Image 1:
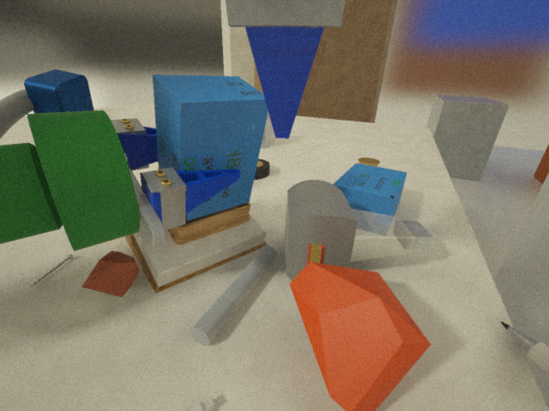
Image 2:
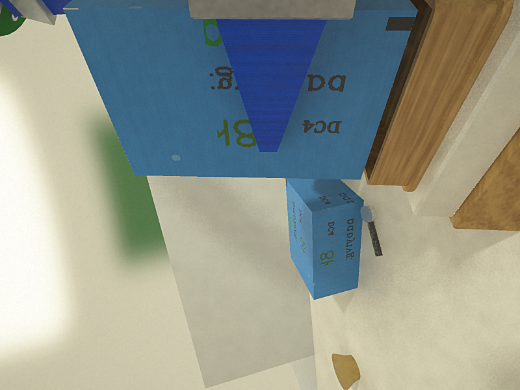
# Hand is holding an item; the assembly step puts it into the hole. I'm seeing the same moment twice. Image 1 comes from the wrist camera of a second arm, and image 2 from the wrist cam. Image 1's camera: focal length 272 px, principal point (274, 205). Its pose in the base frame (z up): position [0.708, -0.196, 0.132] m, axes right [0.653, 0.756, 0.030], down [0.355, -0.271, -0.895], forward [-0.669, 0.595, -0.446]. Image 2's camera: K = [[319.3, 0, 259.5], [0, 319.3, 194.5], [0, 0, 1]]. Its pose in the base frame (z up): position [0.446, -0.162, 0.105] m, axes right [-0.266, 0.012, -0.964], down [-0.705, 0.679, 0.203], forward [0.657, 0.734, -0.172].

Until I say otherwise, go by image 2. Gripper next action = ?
It's lined up and straight, so push it straight in.
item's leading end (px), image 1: (205, 196)
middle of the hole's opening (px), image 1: (205, 198)
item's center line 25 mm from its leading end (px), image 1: (207, 169)
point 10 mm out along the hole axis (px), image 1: (206, 188)
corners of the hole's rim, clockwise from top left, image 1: (159, 192), (225, 177), (249, 204), (179, 226)
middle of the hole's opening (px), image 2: (379, 80)
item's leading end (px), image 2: (370, 80)
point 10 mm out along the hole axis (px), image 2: (348, 80)
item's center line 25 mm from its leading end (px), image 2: (294, 79)
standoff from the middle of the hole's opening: 2.9 mm
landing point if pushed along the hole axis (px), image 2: (379, 80)
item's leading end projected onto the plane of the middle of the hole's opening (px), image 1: (205, 199)
